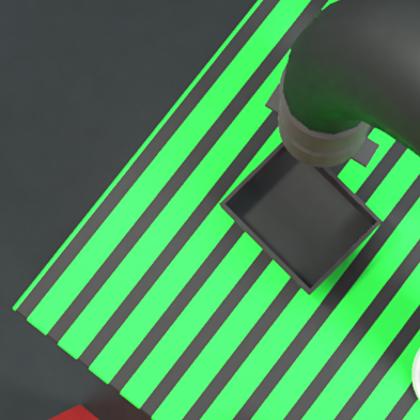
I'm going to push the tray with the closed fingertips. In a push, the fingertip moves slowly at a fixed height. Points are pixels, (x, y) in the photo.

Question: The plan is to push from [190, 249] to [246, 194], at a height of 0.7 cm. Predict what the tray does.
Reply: It slides, and turns clockwise by about 20° (seen from above).
